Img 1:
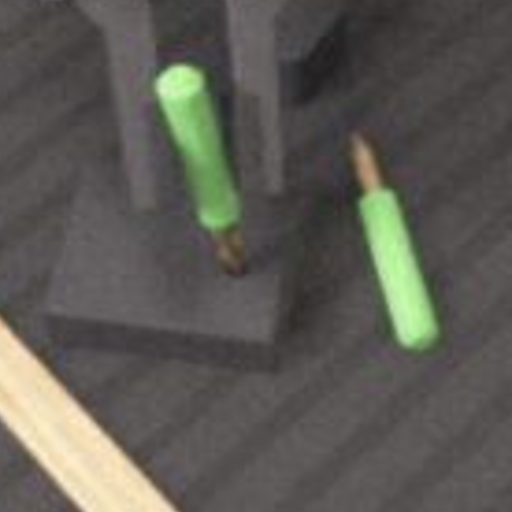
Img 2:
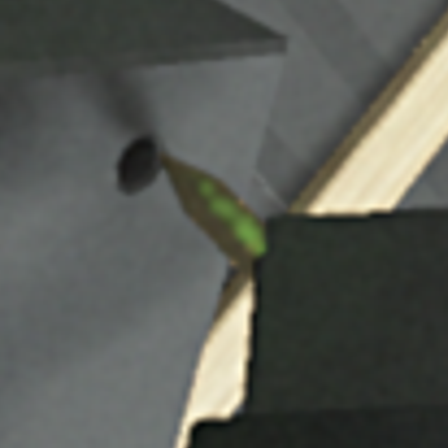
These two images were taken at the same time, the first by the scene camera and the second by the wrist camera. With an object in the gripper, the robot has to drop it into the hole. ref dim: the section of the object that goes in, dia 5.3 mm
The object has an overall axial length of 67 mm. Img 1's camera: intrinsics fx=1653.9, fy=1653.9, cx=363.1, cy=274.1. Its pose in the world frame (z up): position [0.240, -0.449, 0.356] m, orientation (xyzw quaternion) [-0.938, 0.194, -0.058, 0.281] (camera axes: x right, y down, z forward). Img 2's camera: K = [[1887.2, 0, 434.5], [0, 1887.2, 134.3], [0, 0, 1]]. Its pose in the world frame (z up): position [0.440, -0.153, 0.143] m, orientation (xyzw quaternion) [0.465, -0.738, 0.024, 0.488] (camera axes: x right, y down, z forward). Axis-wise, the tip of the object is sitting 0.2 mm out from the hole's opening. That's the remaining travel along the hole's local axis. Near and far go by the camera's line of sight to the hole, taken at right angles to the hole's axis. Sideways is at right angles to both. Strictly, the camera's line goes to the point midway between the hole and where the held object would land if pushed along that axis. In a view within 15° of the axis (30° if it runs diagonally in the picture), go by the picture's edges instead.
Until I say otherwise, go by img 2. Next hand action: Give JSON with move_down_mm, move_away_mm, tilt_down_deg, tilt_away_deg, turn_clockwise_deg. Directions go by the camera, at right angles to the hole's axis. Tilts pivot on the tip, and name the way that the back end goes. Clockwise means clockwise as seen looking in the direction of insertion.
{"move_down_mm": 2.0, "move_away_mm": -1.8, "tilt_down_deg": -10, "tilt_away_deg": 0, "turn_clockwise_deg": 0}
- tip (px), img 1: (239, 273)
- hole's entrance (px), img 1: (237, 265)
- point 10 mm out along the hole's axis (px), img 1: (235, 242)
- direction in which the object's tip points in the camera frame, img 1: [0.14, 0.63, 0.77]
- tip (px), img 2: (161, 154)
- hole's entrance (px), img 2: (140, 163)
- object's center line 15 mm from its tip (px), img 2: (243, 236)
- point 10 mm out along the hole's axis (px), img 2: (204, 205)
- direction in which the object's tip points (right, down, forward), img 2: [-0.64, -0.56, 0.53]
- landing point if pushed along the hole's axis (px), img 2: (159, 153)
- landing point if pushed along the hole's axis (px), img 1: (239, 274)
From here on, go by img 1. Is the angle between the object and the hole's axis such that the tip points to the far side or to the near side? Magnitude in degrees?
near side, 7.0°
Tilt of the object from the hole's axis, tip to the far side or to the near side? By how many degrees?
near side, 7.0°
